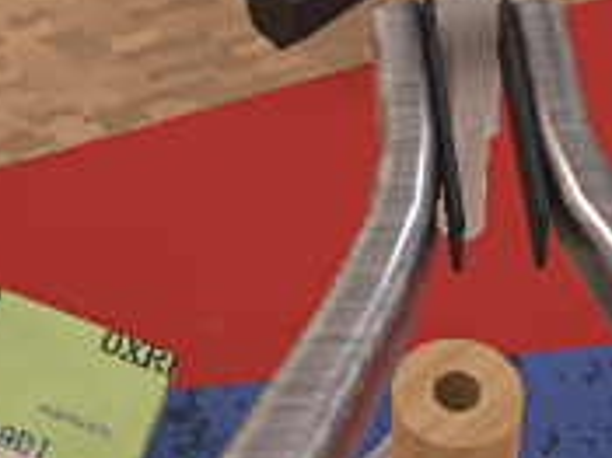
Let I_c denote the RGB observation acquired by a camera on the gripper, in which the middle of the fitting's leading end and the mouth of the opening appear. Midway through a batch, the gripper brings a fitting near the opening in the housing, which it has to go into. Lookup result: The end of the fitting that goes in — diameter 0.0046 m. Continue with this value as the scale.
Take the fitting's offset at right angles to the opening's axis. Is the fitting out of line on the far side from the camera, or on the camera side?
On the far side from the camera, 5 mm.
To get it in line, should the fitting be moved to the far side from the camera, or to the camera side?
To the camera side, 5 mm.
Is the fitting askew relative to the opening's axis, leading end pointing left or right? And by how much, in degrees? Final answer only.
0.1° left
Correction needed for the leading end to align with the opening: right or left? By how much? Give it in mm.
0 mm
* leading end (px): (460, 224)
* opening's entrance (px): (457, 391)
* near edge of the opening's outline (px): (456, 412)
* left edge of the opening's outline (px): (432, 389)
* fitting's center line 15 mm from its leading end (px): (465, 119)
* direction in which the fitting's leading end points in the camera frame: [0.04, 0.80, 0.60]
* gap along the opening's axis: 21 mm
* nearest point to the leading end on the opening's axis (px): (462, 261)
